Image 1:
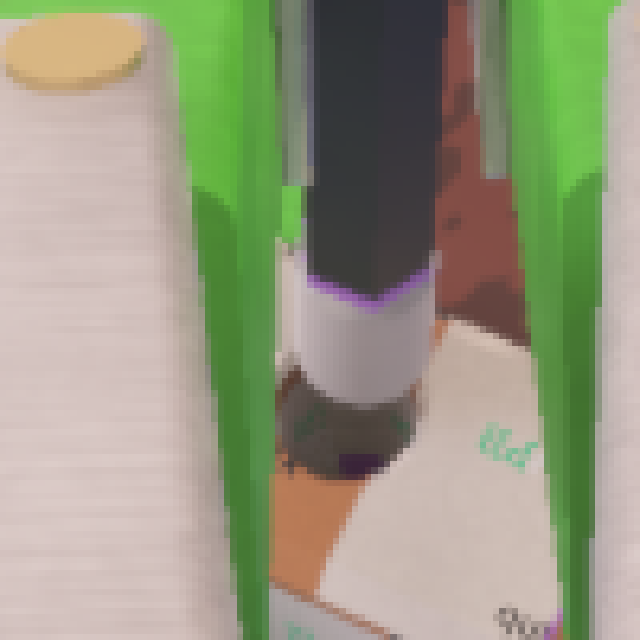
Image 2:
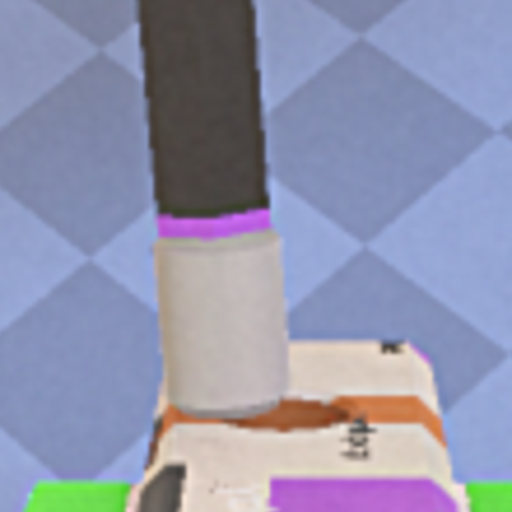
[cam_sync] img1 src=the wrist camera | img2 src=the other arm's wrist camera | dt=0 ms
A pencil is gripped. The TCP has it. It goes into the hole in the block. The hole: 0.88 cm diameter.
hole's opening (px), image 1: [345, 407]
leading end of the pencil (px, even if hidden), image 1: [363, 350]
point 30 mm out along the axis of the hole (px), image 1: [323, 165]
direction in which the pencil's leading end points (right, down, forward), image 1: [-0.03, 0.66, 0.75]
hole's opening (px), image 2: [284, 409]
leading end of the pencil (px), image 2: [229, 406]
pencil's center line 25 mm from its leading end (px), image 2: [197, 19]
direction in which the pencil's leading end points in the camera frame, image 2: [0.07, 0.94, 0.34]
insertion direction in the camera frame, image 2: [0.00, 0.94, 0.35]
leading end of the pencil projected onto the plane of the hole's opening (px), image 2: [229, 411]
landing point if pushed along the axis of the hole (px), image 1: [363, 353]
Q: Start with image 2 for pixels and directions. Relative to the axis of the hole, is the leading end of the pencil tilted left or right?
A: right
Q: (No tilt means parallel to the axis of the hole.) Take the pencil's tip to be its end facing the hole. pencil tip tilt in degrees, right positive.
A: 4
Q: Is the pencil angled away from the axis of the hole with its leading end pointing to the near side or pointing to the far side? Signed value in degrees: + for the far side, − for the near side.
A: -1
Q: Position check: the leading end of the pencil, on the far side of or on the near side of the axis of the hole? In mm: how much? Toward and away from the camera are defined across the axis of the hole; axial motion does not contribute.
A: near side, 0.5 mm
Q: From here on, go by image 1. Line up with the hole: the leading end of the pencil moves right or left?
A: left
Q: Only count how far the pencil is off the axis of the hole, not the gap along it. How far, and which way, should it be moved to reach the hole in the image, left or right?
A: 1.4 mm left
